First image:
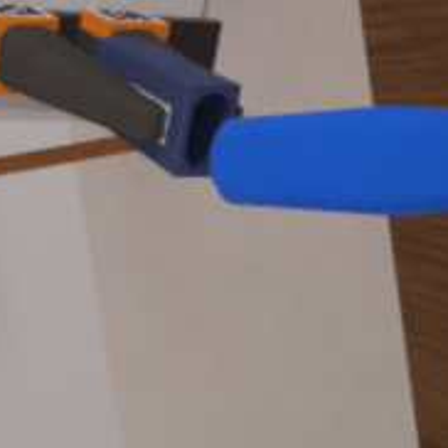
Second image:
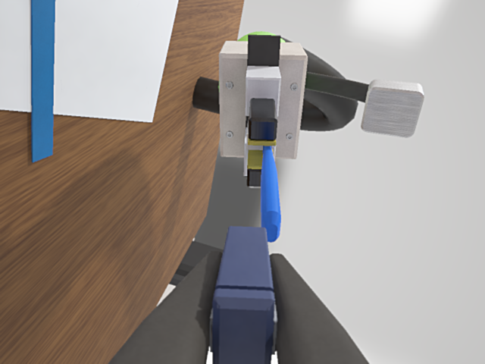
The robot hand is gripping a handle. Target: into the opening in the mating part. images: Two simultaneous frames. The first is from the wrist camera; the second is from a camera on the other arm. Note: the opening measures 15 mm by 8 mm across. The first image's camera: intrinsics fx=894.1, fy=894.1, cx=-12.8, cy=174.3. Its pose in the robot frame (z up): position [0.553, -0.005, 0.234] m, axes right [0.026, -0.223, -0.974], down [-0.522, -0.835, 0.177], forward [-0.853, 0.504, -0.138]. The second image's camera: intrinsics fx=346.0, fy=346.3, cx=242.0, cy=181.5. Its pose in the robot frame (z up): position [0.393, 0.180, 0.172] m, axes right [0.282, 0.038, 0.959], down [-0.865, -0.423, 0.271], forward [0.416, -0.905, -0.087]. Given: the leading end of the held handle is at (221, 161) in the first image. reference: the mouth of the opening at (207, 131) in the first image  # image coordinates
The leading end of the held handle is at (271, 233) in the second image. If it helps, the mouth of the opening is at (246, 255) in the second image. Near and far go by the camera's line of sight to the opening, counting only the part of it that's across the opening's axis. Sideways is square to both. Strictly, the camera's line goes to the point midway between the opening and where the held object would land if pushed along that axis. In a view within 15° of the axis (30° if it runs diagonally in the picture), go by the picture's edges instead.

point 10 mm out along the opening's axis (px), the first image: (237, 149)
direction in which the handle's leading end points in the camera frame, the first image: [-0.32, -0.01, 0.95]
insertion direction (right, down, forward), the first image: [-0.30, -0.35, 0.89]
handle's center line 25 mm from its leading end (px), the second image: (269, 194)
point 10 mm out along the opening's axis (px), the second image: (246, 243)
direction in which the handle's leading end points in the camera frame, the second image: [-0.04, 0.51, -0.86]
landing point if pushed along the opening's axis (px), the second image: (274, 254)
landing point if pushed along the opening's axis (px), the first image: (167, 127)
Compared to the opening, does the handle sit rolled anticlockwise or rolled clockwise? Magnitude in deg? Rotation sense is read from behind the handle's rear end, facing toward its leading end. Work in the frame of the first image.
0°
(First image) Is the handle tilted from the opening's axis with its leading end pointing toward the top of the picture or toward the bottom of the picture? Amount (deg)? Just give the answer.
down, 18°
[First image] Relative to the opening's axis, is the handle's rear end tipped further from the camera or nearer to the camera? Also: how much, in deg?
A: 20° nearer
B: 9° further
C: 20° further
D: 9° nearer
D
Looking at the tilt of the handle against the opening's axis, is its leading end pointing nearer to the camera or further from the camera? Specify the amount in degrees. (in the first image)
further, 9°
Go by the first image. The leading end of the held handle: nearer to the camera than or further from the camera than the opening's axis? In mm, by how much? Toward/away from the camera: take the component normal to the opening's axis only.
nearer, 8 mm
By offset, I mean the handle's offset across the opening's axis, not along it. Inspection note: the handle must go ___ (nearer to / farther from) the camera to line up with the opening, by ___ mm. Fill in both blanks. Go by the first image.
Farther from, 8 mm
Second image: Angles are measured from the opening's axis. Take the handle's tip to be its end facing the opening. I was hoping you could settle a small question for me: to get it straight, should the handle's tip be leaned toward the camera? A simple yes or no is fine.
Yes
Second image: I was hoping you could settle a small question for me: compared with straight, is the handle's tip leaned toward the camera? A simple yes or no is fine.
No
